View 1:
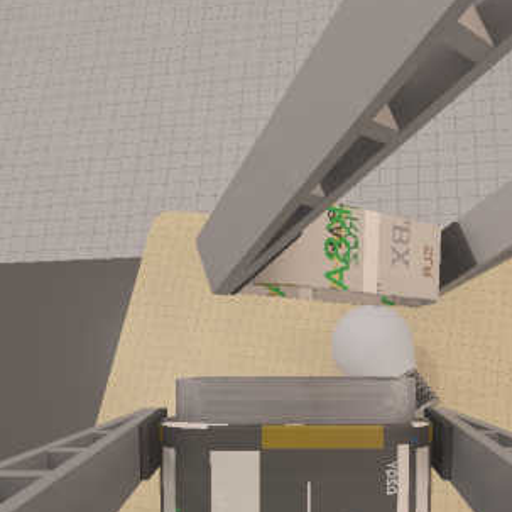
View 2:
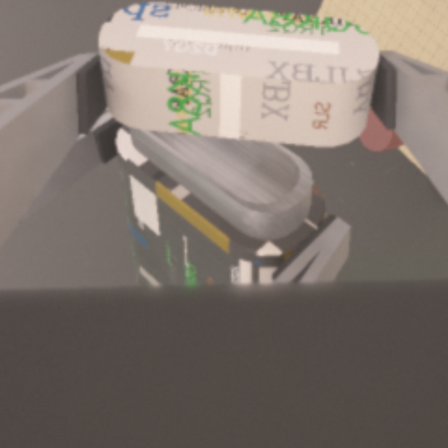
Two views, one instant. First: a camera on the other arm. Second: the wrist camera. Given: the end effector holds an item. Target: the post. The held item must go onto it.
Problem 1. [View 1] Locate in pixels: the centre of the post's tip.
(295, 378)
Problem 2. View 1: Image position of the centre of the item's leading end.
(334, 297)
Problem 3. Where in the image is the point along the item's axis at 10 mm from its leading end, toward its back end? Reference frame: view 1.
(336, 252)
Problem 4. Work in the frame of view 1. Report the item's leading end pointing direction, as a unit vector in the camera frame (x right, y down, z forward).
[-0.02, 1.00, 0.06]
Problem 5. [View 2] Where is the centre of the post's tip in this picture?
(214, 140)
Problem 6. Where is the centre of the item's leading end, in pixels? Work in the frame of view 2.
(237, 102)
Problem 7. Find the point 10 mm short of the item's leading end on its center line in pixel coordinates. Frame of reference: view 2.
(238, 67)
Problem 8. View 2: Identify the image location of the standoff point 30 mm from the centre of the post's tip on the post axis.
(211, 41)
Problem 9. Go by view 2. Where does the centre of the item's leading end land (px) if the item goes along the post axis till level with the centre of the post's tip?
(237, 161)
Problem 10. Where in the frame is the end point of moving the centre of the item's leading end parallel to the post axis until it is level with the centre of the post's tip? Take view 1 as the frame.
(334, 378)
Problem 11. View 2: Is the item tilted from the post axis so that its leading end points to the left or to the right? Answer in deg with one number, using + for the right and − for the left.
-1.4
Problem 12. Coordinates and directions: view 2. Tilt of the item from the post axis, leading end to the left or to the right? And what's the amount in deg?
1.4 degrees left
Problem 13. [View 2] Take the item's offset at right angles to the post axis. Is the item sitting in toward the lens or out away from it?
in
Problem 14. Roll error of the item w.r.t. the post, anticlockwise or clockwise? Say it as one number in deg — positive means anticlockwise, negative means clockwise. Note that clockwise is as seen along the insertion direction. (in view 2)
37.5
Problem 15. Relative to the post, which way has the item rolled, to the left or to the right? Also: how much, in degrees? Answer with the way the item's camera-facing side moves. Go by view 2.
37.5 degrees right
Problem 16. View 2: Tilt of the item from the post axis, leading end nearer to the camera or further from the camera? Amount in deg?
0.7 degrees further
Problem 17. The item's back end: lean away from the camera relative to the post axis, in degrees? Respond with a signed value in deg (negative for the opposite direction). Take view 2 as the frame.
-0.7
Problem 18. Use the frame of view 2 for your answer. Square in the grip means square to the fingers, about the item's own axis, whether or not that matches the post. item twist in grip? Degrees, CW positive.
+7.2°
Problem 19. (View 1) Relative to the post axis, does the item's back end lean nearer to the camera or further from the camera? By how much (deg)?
0.6 degrees further
